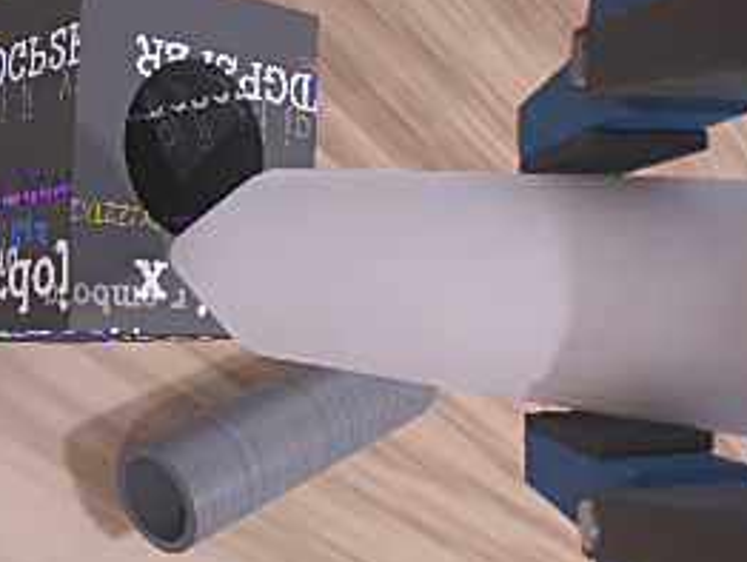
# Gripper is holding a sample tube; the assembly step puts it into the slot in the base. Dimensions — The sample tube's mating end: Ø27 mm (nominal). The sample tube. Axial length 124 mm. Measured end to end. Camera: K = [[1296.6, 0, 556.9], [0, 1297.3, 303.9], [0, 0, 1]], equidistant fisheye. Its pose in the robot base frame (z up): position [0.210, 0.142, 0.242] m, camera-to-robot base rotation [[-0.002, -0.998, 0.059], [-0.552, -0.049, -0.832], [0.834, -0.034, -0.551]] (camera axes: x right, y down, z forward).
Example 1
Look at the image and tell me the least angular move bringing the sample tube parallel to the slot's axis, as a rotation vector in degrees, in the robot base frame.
[5, 7, 0]
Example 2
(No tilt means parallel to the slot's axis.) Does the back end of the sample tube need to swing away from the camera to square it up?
Yes
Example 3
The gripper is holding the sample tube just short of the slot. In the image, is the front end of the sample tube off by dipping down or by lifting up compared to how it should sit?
up
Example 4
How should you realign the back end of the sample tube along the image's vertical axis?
Tilt it up
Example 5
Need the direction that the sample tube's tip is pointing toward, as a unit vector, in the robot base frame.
[0.12, -0.09, -0.99]
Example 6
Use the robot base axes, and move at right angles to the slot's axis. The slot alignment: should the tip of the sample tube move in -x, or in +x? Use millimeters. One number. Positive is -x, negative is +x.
-18.1
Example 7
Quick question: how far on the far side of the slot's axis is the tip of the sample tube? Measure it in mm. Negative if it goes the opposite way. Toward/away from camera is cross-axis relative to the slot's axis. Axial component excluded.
-9.8
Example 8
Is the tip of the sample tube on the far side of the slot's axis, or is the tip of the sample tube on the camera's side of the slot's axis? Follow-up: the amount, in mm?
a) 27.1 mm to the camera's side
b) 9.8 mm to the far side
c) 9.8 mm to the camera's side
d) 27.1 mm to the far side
c
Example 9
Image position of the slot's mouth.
(197, 149)
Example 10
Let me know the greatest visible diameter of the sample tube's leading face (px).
43 px
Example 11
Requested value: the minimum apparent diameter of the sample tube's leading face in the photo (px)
34 px
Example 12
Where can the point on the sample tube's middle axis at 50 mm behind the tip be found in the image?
(408, 275)
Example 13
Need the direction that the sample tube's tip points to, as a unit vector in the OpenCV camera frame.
[-0.78, -0.08, 0.62]
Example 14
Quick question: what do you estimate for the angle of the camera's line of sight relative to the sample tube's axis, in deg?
35 degrees
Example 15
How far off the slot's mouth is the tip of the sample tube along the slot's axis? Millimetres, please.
5.5 mm
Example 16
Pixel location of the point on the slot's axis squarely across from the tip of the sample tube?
(219, 145)
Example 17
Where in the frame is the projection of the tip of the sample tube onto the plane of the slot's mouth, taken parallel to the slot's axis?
(165, 256)
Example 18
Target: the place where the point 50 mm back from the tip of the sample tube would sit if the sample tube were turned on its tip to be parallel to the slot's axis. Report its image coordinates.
(433, 231)
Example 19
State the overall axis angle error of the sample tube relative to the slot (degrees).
8 degrees
